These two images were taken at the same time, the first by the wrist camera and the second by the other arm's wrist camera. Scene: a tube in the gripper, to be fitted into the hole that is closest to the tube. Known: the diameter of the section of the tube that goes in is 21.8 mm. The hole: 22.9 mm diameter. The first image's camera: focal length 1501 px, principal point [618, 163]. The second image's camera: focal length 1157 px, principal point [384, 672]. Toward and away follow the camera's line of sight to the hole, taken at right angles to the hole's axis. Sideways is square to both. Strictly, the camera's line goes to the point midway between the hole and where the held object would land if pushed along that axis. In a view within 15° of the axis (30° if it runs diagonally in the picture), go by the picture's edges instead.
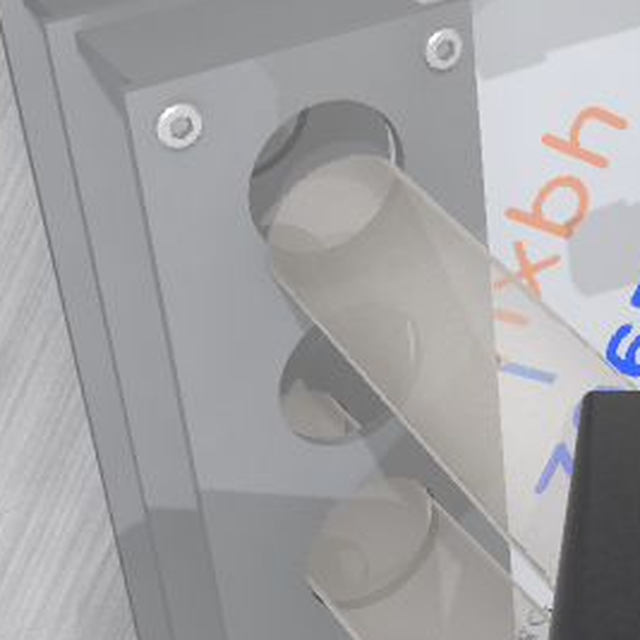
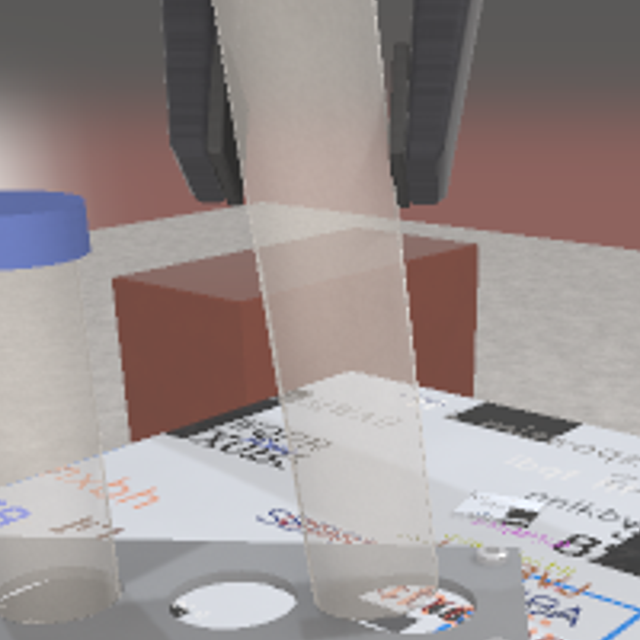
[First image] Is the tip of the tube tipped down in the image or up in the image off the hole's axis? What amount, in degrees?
up, 4°

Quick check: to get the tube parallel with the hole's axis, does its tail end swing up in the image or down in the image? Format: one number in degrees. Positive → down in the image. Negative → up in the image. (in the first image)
-4

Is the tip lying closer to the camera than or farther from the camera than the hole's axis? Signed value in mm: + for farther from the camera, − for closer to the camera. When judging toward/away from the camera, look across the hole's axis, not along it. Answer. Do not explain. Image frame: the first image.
4.7

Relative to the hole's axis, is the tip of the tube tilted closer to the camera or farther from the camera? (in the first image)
closer

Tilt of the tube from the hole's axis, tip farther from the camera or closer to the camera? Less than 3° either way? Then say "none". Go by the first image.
closer
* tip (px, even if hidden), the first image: [338, 223]
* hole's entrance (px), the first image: [328, 181]
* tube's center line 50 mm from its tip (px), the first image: [549, 438]
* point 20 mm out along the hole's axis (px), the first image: [403, 239]
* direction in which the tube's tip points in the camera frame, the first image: [-0.60, -0.46, 0.66]
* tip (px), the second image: [377, 594]
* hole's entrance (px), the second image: [410, 602]
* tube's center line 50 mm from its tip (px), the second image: [336, 300]
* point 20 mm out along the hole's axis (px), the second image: [412, 494]
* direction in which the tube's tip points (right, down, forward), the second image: [0.12, 0.86, 0.49]
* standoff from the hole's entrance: 1.3 mm
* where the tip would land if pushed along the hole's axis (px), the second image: [377, 601]
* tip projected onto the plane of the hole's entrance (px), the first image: [333, 219]
